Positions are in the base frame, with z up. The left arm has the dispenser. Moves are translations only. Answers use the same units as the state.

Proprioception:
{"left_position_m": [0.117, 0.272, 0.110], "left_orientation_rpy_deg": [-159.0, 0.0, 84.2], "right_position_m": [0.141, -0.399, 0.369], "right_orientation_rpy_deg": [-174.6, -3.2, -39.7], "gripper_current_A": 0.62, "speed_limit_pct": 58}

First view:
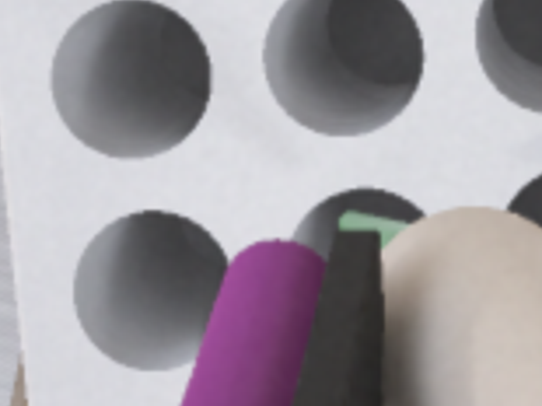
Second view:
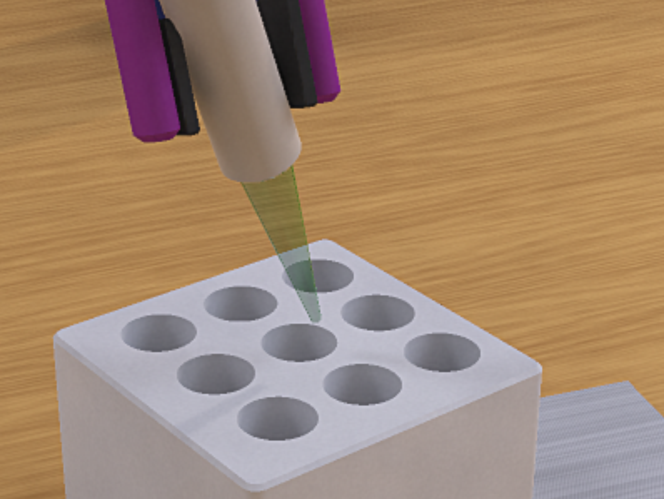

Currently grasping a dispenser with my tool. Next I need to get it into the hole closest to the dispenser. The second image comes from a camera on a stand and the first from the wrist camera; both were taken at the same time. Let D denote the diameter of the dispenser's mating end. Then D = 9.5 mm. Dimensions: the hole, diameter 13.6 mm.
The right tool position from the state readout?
[0.141, -0.399, 0.369]
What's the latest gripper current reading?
0.62 A
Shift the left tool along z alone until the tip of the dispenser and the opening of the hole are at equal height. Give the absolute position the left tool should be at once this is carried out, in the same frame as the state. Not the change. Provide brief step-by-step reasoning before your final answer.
Now at [0.117, 0.272, 0.110]
Move by [0.000, 0.000, -0.007]
x: 0.117 + 0.000 = 0.117
y: 0.272 + 0.000 = 0.272
z: 0.110 - 0.007 = 0.103
Final answer: [0.117, 0.272, 0.103]
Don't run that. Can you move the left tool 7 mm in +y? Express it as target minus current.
[0.000, 0.007, 0.000]
